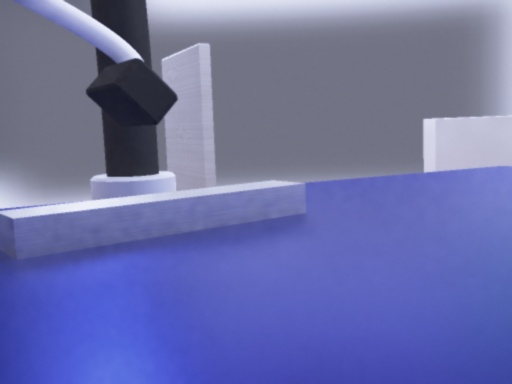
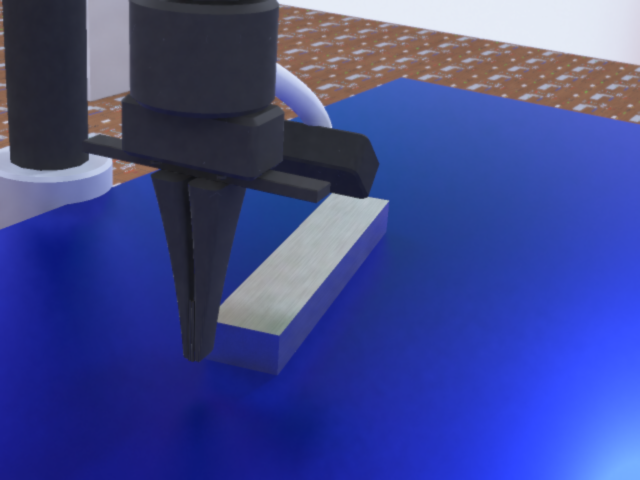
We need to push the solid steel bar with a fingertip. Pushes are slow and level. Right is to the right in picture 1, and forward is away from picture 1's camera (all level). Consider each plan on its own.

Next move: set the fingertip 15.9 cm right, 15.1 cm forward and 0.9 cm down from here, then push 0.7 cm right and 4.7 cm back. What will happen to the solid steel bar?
It slides, and turns clockwise by about 15° (seen from above).

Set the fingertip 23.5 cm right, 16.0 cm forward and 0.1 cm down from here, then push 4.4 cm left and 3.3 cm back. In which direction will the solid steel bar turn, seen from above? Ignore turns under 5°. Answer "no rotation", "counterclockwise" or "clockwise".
no rotation
